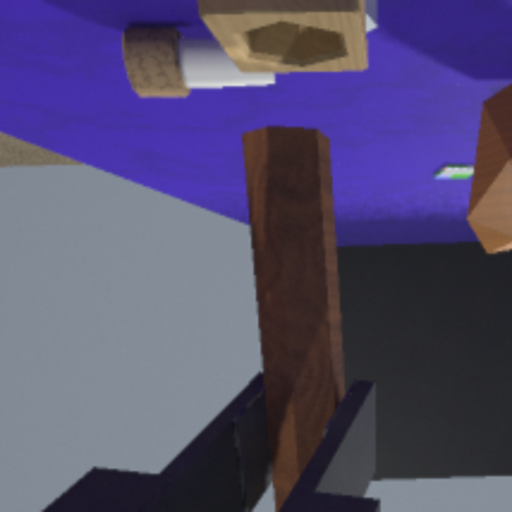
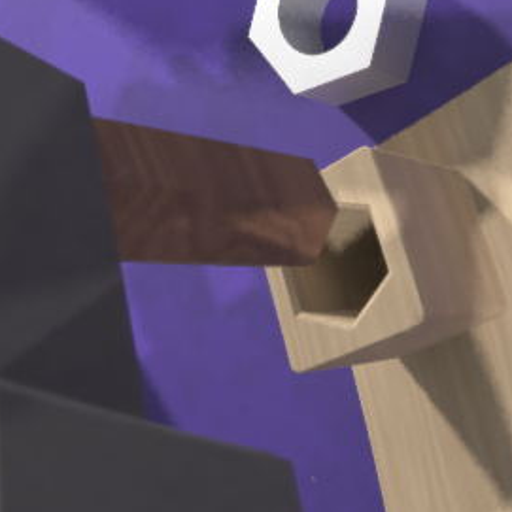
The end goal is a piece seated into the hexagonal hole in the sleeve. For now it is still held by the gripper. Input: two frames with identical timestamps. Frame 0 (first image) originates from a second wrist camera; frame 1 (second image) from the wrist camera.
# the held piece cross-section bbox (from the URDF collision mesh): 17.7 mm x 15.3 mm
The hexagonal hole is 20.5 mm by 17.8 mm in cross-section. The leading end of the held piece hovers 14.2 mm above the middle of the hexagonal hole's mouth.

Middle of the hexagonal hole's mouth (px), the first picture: (293, 46)
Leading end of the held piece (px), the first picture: (286, 136)
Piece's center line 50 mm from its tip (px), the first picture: (305, 382)
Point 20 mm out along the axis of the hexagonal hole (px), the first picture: (301, 160)
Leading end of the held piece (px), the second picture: (289, 214)
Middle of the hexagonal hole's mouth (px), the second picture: (332, 263)
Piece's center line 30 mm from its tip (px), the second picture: (150, 198)
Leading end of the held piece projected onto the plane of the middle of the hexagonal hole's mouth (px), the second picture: (337, 219)
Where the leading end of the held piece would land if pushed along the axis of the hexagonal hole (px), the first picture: (280, 58)

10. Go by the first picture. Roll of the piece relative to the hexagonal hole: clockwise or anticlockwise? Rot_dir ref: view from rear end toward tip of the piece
Anticlockwise

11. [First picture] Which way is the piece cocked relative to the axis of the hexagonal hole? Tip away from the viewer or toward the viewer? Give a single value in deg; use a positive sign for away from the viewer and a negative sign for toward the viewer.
0

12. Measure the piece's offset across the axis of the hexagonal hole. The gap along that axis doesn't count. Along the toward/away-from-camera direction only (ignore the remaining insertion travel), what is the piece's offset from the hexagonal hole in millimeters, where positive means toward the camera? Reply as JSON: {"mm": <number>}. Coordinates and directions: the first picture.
{"mm": -6.5}

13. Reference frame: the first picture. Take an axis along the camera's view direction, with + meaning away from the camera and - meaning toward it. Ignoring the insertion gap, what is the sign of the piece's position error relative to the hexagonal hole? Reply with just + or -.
+
